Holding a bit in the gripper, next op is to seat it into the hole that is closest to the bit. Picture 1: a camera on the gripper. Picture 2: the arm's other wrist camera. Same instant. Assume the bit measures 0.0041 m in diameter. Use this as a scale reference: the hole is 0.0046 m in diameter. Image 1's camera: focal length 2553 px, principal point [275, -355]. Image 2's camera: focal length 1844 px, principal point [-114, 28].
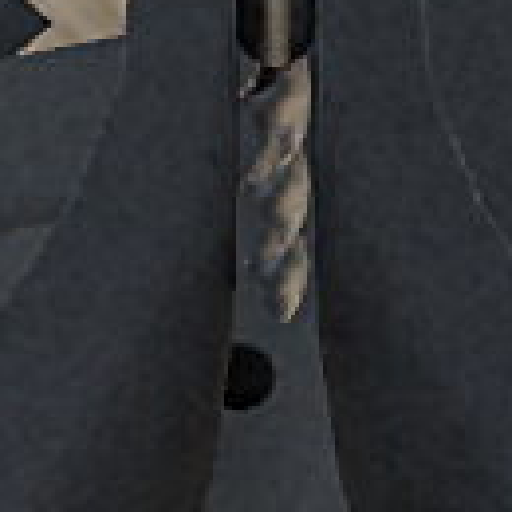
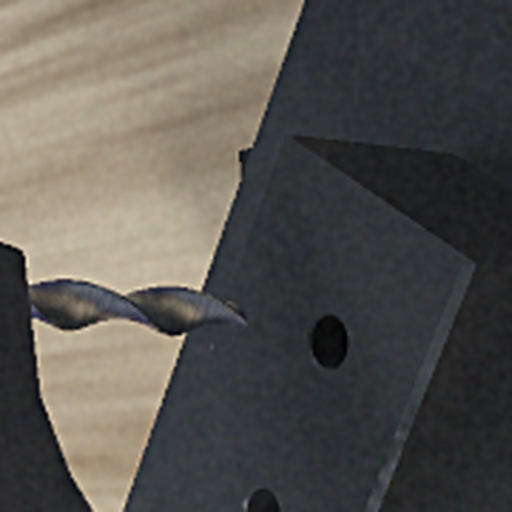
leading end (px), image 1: [275, 294]
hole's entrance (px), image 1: [239, 375]
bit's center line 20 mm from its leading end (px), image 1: [275, 136]
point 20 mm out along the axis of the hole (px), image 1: [235, 233]
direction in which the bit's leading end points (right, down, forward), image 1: [0.00, 0.65, 0.76]
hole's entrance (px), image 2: [327, 341]
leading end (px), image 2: [232, 314]
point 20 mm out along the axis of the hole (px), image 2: [141, 333]
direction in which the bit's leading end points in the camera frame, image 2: [0.87, 0.12, 0.48]
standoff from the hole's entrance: 11.8 mm
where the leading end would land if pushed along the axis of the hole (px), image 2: [340, 320]
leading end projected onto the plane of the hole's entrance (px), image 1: [276, 375]
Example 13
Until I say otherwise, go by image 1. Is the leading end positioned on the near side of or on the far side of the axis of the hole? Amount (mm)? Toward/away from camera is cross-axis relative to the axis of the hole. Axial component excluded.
0.1 mm to the near side
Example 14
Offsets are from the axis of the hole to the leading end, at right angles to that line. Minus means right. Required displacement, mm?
2.4 mm
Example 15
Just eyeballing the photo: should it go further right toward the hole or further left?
It should go further left.
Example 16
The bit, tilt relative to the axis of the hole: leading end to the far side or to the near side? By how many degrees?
0 degrees
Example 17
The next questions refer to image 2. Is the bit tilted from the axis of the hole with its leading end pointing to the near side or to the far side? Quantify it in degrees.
0 degrees
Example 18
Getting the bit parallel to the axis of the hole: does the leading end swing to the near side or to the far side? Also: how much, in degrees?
0 degrees
